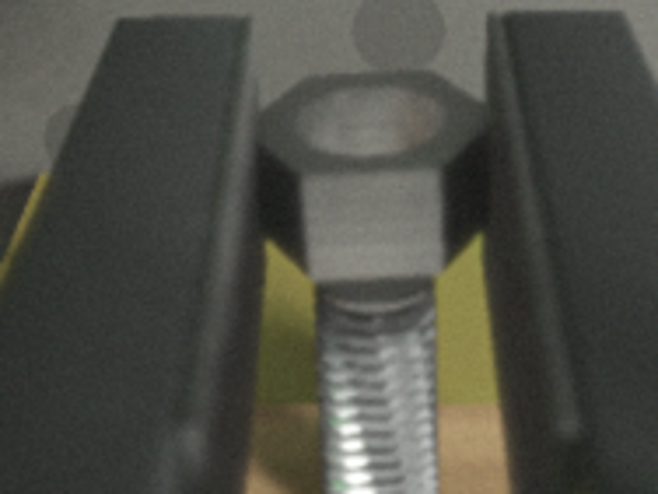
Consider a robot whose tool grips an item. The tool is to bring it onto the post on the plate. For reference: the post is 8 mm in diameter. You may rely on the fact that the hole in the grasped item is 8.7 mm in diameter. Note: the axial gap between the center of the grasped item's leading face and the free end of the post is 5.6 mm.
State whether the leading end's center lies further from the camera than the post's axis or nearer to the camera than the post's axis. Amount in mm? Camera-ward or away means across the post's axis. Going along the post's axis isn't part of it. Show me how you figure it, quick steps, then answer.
Leading end at [375, 222], post at [373, 270]
Gap along the axis ≈ 5.6 mm
Pushed straight on, it lands at [378, 301]
Its miss has a component of 31.6 px nearer to the camera
Scale that way ≈ 8.73 px/mm
Offset = 31.6 / 8.73 = 3.6 mm
So: 3.6 mm nearer
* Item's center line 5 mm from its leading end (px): [371, 147]
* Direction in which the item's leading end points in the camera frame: [0.05, 0.88, 0.47]
